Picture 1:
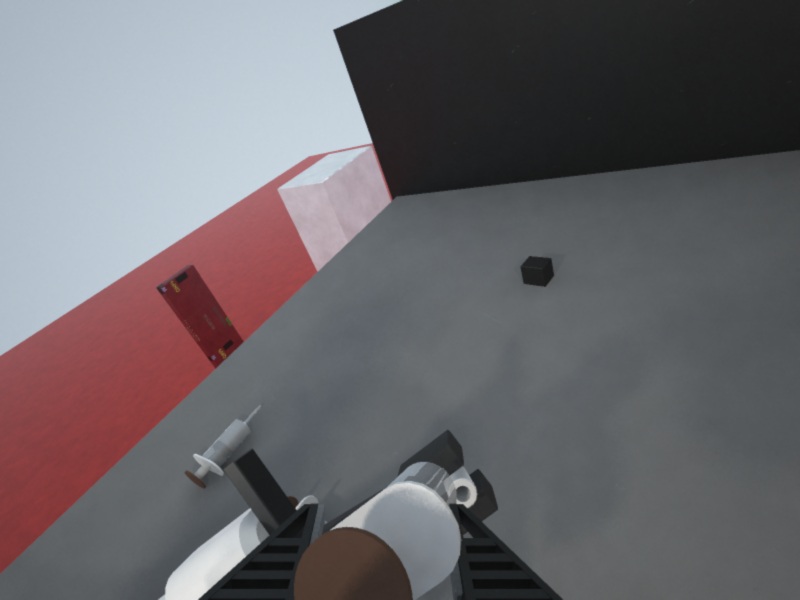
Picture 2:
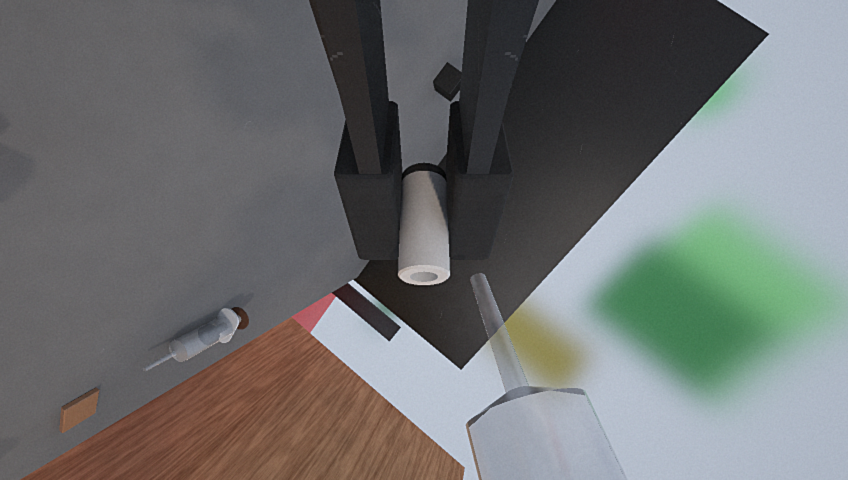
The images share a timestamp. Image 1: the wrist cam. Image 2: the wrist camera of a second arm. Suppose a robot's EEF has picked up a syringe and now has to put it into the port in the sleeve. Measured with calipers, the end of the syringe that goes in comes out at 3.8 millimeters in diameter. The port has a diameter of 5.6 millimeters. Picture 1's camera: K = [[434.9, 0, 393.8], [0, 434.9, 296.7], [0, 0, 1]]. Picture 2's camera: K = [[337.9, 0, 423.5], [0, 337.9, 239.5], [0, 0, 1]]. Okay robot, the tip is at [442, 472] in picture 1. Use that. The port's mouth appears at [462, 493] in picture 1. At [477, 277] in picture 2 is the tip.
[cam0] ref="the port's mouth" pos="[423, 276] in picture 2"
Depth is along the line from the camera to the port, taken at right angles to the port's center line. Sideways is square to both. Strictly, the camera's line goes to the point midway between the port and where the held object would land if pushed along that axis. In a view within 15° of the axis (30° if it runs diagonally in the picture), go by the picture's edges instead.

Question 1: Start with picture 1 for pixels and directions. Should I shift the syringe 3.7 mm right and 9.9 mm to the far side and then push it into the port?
Not yet. Tilt the syringe's back end 16° right and 8° to the far side, pivoting on its tip. Then make that move, and guide it straight in.
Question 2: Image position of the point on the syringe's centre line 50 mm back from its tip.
[402, 525]
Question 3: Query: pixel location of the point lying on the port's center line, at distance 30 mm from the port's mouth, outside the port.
[479, 528]
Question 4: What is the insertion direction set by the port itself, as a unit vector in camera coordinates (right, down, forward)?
[0.00, 0.11, 0.99]
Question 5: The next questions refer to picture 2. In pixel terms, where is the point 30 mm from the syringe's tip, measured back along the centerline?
[540, 453]
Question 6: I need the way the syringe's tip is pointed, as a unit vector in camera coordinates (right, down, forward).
[-0.19, -0.74, 0.64]
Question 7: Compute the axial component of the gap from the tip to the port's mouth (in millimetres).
0.6 mm
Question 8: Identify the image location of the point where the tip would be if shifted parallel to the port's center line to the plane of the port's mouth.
[477, 274]
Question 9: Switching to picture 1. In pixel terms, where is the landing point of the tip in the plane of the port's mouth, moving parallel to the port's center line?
[442, 471]
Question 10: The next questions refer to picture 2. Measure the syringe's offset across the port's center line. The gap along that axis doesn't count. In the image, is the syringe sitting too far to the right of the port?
Yes
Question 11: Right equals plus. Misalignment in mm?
10.6 mm
